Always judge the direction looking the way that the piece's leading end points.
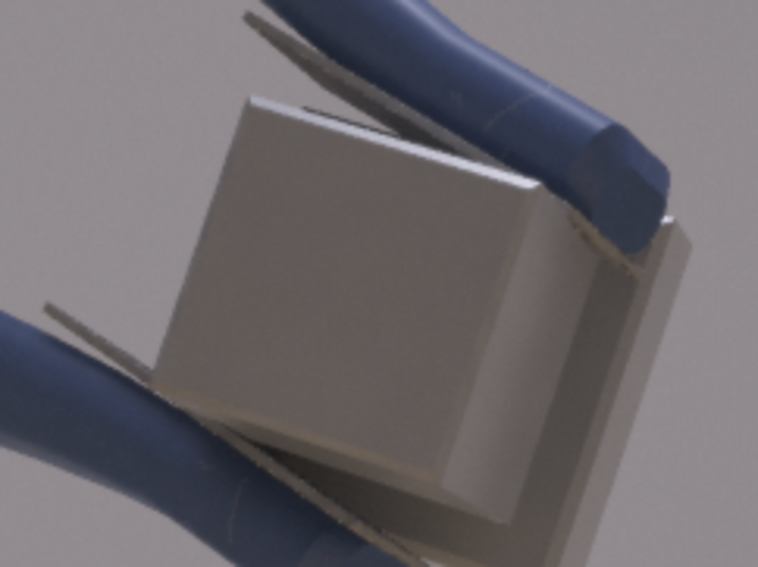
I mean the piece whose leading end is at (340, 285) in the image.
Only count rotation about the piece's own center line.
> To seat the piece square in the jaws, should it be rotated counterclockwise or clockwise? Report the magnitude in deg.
16° counterclockwise
